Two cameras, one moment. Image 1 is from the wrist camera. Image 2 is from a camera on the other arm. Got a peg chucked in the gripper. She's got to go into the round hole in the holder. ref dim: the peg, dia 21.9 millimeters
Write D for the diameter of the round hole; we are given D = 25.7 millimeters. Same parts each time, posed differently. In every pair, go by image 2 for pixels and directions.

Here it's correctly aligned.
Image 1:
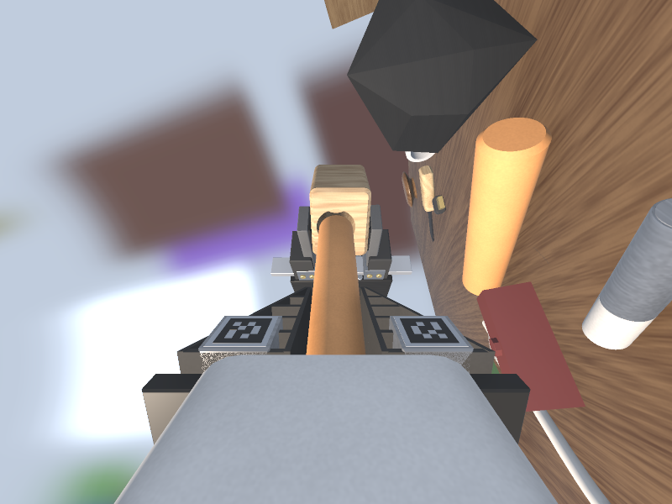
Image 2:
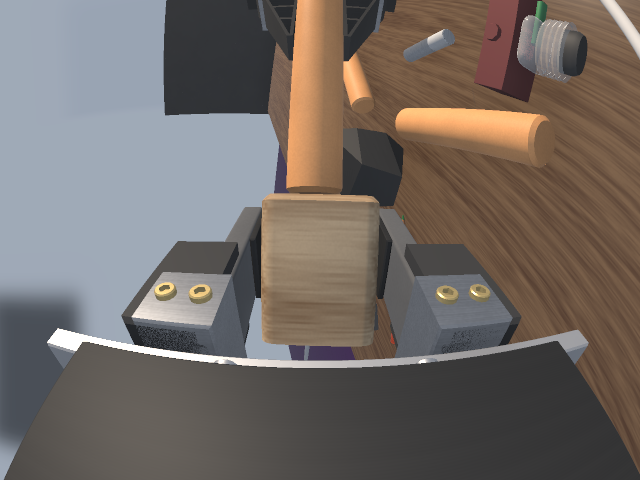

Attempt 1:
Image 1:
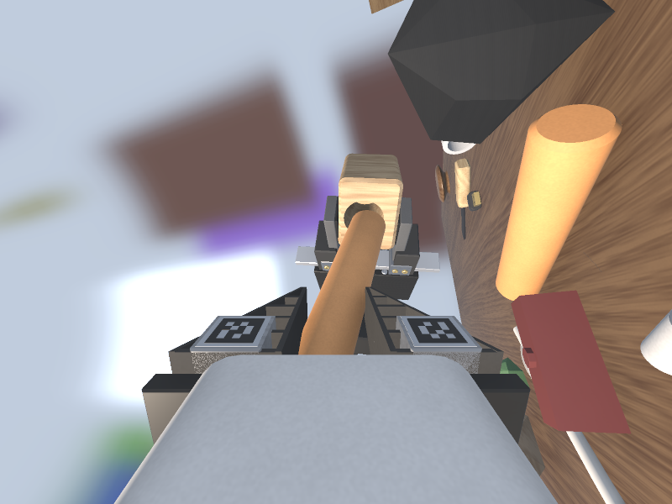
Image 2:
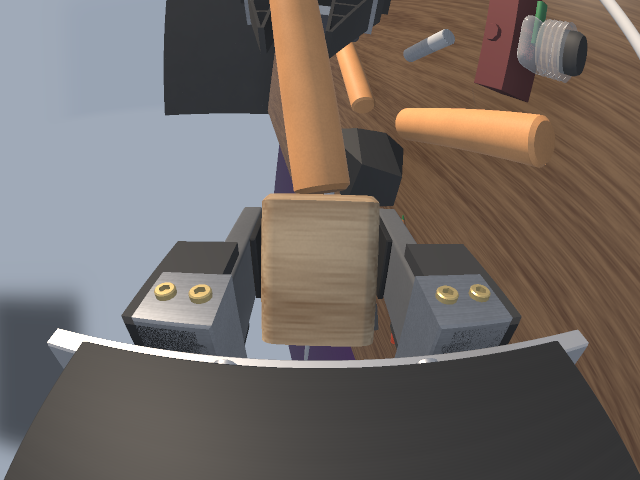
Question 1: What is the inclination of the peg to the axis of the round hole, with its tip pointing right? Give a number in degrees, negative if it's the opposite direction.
10
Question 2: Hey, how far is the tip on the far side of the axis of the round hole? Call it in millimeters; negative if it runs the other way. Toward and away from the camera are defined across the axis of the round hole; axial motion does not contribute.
-1.7
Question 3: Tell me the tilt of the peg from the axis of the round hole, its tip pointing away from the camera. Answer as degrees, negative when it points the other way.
3
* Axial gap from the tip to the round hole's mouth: 2.9 mm

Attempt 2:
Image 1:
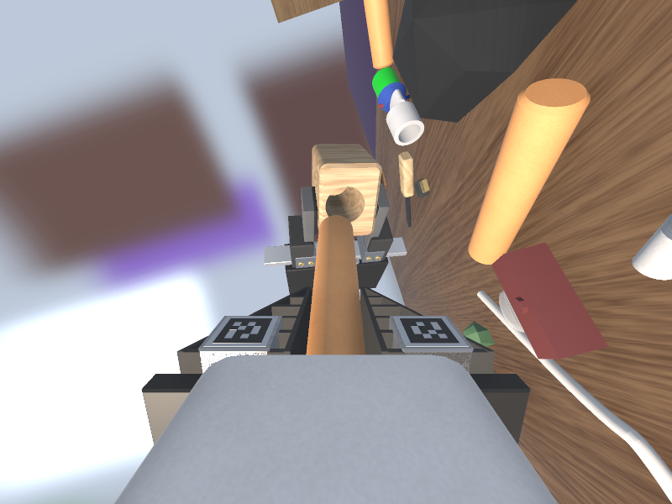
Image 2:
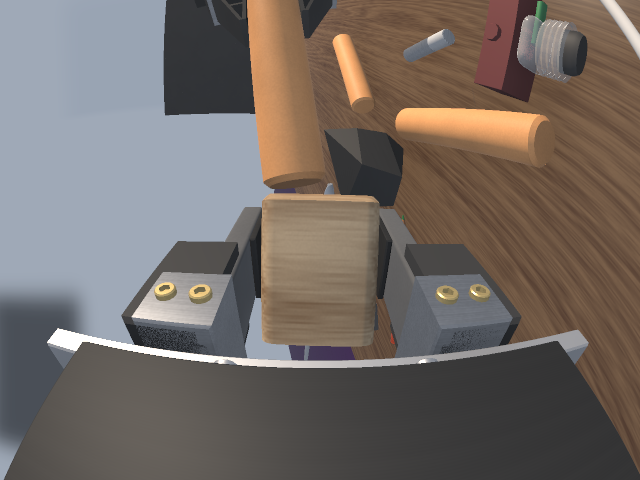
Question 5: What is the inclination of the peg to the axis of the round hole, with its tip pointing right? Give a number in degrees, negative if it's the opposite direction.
10
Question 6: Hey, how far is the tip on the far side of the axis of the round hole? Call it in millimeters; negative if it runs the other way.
-13.9
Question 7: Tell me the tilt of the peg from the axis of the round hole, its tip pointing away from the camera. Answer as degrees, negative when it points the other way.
-1
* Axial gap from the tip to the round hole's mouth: 4.2 mm
